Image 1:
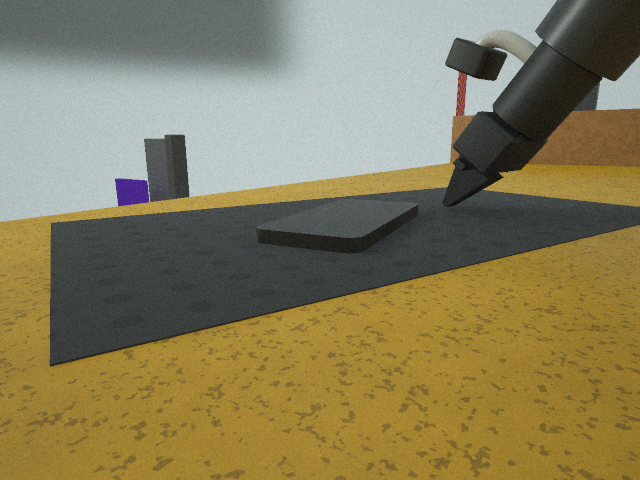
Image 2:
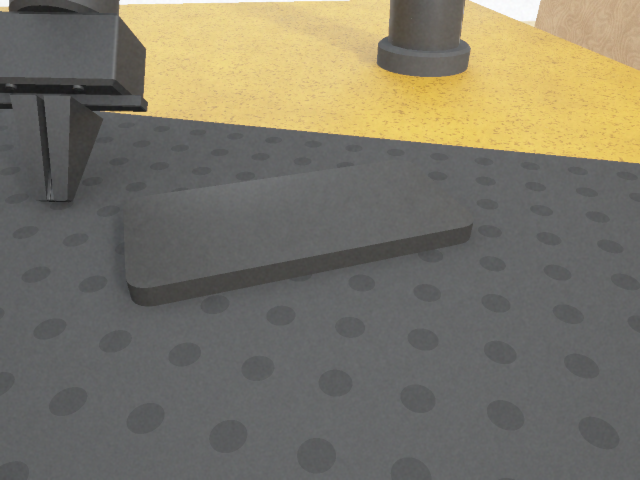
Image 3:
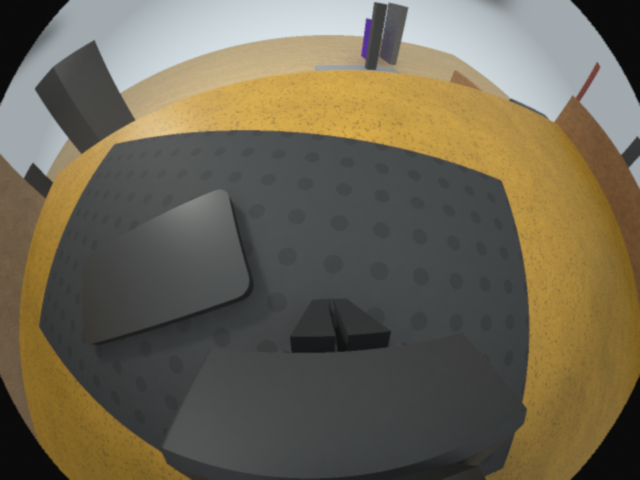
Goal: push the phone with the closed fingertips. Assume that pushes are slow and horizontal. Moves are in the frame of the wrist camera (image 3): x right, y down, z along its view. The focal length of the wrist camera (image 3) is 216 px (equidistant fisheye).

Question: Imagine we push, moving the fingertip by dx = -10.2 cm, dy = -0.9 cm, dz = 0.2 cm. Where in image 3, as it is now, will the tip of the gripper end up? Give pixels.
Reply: (168, 277)

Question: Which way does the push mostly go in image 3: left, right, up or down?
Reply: left

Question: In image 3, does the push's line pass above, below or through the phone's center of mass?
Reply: Through it

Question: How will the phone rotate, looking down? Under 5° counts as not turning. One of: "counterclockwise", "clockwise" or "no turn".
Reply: no turn
